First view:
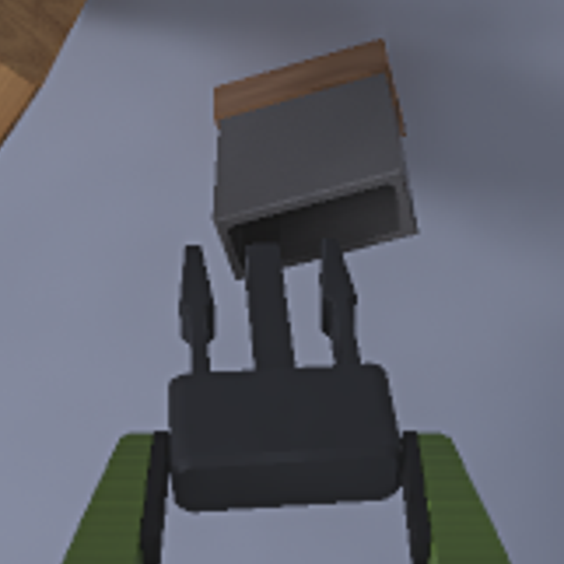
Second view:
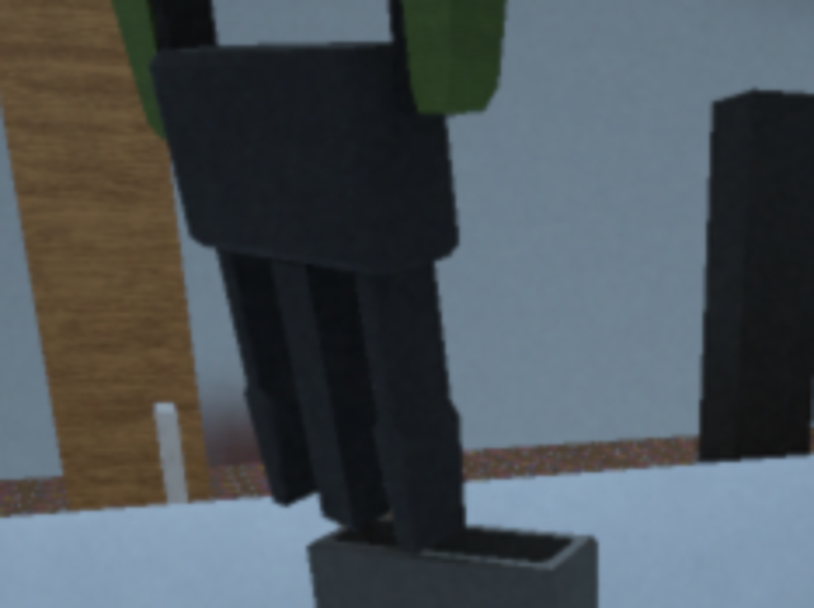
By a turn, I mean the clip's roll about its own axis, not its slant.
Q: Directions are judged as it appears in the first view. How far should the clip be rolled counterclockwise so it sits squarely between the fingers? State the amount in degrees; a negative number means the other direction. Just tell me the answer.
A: 0
